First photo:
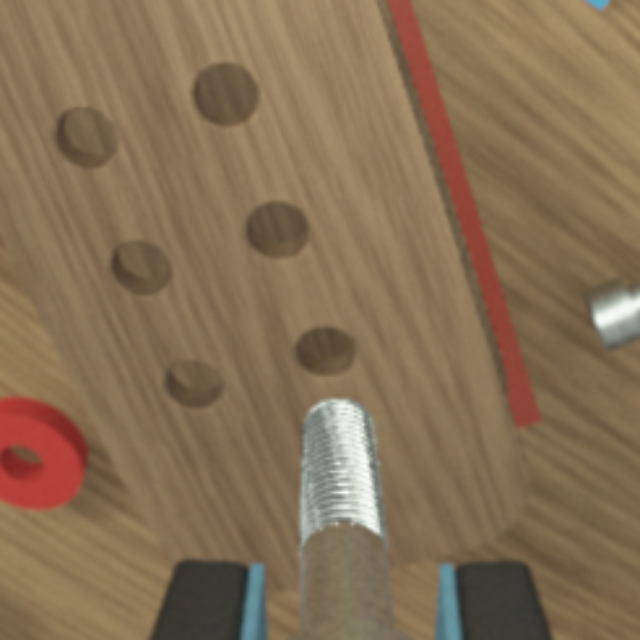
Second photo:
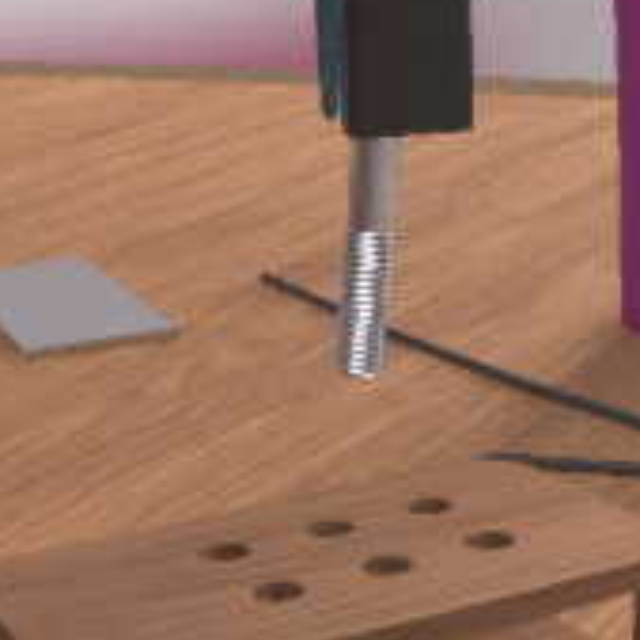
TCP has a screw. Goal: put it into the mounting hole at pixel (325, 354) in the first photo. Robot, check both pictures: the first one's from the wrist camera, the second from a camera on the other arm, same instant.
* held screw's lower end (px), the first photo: [338, 427]
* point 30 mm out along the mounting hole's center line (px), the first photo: [319, 483]
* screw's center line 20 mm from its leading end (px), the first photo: [342, 532]
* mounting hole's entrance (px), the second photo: [277, 589]
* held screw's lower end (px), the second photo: [357, 371]
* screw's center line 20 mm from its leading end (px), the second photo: [367, 249]
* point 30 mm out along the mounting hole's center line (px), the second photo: [270, 416]
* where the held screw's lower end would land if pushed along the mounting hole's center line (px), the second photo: [362, 587]
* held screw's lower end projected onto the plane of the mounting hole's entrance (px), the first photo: [342, 270]
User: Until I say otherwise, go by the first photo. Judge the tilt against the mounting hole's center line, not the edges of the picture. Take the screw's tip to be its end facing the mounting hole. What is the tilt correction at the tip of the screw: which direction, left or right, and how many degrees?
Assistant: Right, 2°
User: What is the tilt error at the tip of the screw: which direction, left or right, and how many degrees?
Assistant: Left, 2°
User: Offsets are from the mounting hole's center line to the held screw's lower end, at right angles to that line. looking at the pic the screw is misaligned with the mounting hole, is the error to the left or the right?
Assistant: to the right
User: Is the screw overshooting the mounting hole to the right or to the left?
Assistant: right
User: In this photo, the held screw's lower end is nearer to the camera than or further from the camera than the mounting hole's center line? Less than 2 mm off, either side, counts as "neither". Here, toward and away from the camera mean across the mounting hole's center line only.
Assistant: nearer
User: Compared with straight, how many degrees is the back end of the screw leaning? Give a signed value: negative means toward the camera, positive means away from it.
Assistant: -6°
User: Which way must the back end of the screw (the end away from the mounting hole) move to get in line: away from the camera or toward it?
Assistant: Away from the camera
